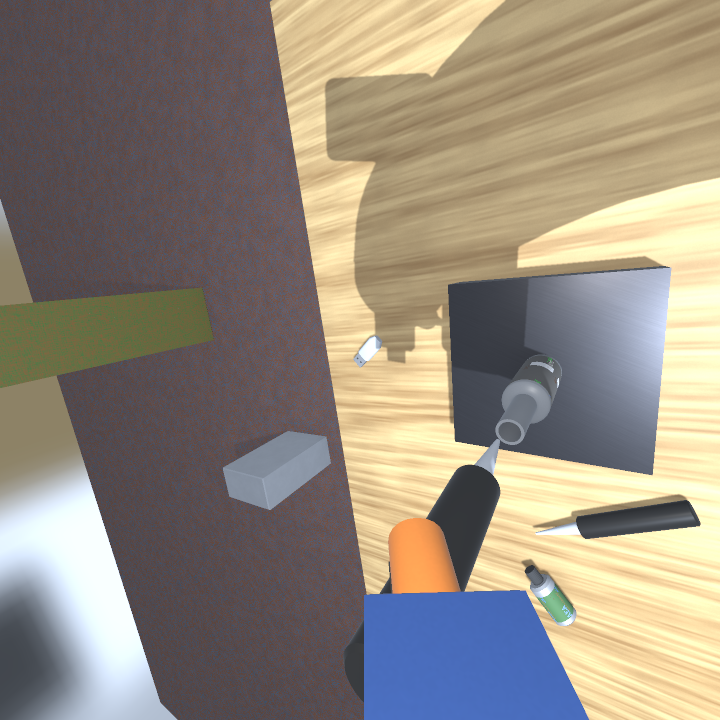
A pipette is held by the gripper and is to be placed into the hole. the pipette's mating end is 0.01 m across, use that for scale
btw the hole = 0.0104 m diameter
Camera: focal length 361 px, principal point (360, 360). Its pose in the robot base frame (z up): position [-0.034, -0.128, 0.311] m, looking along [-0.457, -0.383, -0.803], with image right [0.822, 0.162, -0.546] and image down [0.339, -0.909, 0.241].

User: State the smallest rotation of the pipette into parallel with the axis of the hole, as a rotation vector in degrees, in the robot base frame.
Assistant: [0, -2, 0]
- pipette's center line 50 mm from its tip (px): (466, 504)
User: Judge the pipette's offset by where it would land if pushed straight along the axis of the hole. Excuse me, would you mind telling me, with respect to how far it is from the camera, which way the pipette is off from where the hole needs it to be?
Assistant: Too near the camera
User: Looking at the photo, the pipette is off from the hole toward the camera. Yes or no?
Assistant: Yes
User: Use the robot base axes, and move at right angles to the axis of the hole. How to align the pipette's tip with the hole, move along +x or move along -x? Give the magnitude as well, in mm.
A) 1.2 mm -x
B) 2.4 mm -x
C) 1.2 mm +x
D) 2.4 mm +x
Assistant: D
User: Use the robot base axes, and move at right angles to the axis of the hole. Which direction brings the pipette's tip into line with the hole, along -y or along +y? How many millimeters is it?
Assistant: -y, 1.3 mm
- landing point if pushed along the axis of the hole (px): (505, 427)
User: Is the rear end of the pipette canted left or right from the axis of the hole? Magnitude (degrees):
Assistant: right, 1°
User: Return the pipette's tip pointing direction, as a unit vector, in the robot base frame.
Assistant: [-0.03, 0.00, -1.00]
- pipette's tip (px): (497, 441)
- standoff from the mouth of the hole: 15.2 mm
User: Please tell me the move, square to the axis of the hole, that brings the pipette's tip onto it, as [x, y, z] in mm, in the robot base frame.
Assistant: [2.4, -1.3, 0.0]
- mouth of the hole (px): (509, 432)
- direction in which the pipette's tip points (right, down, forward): [0.52, -0.25, 0.82]
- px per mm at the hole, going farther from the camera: 1.8
